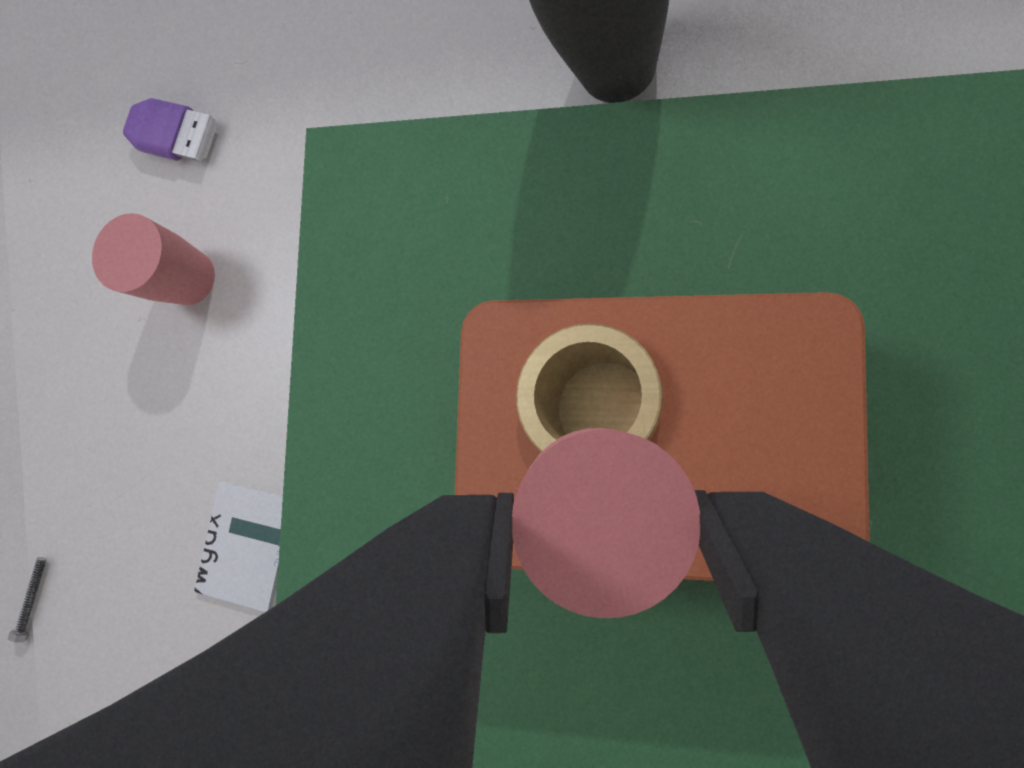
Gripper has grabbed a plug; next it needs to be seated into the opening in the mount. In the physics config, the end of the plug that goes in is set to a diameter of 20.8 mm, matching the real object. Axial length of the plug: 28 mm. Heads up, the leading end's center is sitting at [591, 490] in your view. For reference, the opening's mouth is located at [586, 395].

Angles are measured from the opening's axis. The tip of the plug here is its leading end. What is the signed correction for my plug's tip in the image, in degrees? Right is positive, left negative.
11.4°
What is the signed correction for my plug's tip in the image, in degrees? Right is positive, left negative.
11.4°
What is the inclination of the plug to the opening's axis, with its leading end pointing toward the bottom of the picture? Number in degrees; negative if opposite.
-7.6
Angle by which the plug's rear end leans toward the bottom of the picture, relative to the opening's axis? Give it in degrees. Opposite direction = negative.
7.6
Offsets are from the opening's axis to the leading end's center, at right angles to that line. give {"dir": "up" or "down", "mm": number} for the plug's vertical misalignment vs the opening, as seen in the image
{"dir": "down", "mm": 18.3}
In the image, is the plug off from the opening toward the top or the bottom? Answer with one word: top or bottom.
bottom
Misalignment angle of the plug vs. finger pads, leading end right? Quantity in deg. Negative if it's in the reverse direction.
0.0
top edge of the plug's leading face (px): [590, 435]
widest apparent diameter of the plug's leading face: 112 px
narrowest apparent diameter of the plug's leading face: 110 px
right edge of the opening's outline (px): [641, 393]
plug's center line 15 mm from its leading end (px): [598, 506]
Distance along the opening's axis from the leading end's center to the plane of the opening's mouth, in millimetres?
Can't tell exactly from nearly end-on: about 30 to 47 mm. A look from the side would help.
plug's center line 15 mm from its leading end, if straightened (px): [575, 491]
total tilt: 13.7 degrees
